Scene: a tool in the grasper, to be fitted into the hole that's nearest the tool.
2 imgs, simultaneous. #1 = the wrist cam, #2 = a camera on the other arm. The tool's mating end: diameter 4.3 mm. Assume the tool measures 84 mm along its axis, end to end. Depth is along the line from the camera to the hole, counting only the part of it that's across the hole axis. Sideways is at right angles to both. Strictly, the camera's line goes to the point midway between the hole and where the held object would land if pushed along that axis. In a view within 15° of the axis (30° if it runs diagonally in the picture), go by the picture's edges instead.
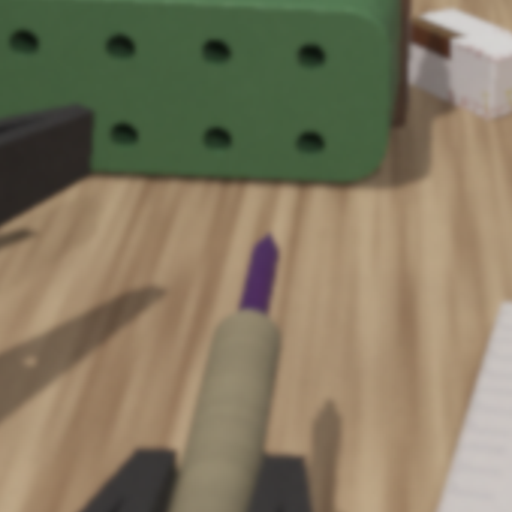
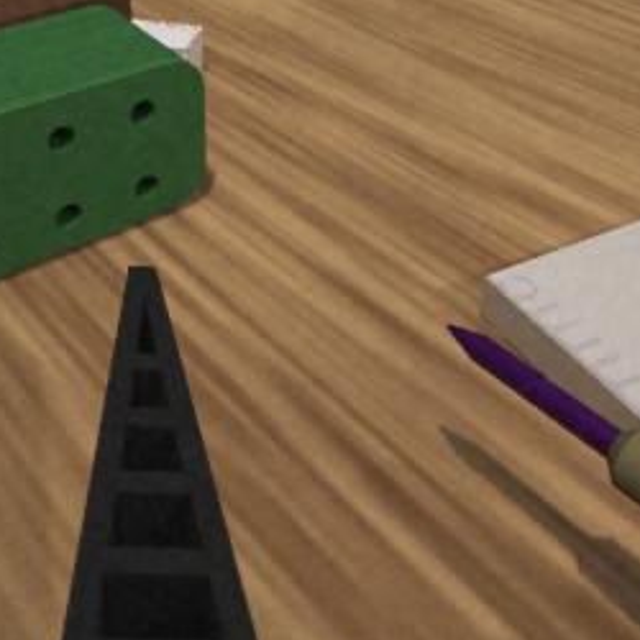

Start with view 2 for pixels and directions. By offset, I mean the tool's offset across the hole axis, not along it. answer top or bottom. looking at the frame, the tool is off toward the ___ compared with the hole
top
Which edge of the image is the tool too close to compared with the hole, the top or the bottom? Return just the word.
top
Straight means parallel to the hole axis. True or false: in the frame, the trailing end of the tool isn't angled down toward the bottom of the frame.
True
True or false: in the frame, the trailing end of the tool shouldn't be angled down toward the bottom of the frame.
False
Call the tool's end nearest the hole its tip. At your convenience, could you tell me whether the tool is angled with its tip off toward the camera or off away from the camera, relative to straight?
Toward
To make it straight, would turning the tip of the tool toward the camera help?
No
